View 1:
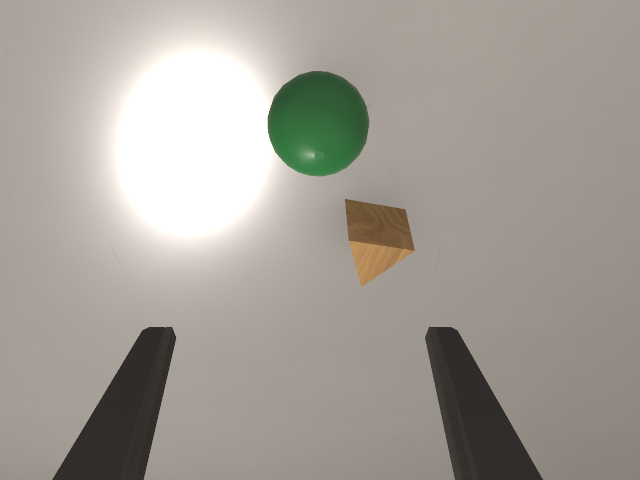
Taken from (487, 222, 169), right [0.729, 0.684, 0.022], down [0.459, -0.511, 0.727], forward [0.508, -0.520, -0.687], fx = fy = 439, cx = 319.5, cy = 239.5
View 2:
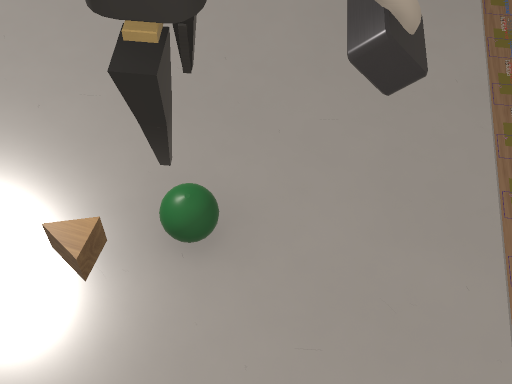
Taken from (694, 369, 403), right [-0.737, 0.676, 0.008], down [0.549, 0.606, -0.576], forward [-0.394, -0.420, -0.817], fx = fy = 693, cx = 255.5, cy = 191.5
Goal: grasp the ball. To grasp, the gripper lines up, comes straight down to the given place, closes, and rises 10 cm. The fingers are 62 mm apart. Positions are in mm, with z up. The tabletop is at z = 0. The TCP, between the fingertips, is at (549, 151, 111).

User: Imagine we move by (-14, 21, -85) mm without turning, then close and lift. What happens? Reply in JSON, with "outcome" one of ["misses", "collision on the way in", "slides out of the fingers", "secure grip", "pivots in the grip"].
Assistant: {"outcome": "misses"}
